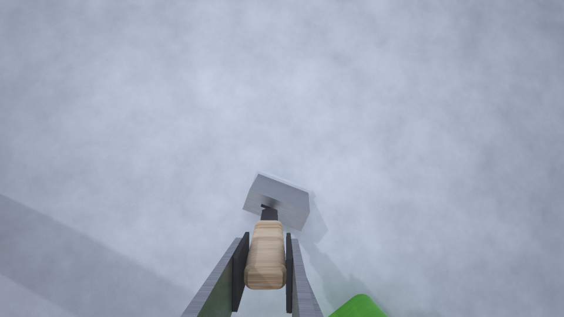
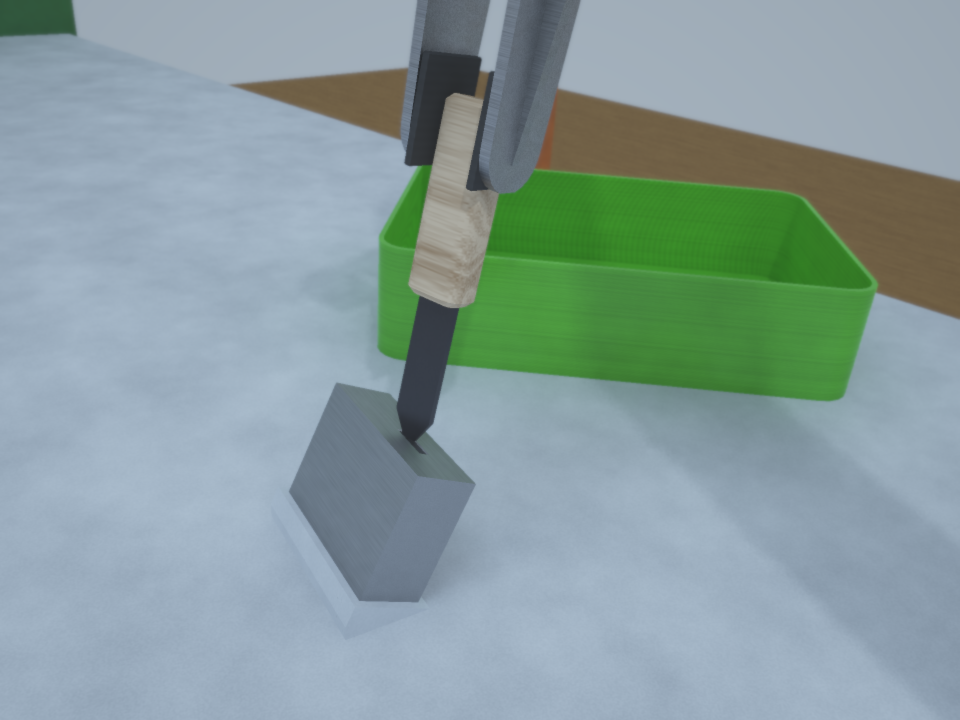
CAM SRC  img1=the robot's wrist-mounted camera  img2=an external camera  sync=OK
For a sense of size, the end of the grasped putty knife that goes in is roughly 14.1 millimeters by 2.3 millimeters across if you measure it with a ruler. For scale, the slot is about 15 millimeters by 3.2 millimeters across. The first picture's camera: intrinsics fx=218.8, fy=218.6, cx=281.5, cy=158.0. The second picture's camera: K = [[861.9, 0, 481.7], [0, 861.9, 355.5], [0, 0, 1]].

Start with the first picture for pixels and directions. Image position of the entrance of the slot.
(268, 208)

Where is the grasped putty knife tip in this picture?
(270, 208)

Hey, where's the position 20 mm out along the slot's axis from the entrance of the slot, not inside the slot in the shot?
(265, 219)

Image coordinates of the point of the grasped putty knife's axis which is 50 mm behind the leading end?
(268, 229)

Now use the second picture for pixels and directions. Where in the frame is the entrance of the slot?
(413, 441)

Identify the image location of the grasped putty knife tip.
(409, 437)

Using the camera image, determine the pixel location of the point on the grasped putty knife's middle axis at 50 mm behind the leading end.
(441, 291)

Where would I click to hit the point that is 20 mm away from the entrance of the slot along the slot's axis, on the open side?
(438, 387)

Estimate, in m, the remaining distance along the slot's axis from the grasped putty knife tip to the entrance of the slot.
0.0005 m

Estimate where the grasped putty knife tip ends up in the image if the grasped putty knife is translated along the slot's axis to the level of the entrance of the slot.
(409, 439)

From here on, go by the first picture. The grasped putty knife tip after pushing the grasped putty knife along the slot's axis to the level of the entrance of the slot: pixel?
(270, 208)

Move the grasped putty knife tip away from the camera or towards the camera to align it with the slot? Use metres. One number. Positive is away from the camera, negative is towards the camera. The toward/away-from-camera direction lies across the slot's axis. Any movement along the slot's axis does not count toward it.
+0.0006

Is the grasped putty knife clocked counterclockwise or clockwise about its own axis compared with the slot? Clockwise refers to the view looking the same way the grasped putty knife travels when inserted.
counterclockwise

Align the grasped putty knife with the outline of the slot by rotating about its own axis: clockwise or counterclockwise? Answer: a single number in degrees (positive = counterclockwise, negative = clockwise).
-20

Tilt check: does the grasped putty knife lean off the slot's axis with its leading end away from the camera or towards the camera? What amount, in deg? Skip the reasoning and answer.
away, 13 degrees

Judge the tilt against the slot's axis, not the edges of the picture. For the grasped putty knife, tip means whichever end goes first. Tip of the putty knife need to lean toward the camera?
Yes

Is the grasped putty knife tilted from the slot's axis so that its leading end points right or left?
left

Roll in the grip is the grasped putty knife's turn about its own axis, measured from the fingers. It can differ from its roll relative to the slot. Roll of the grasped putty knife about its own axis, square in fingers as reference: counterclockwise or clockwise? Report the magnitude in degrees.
0 degrees

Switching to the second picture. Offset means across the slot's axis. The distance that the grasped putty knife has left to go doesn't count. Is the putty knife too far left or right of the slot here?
left
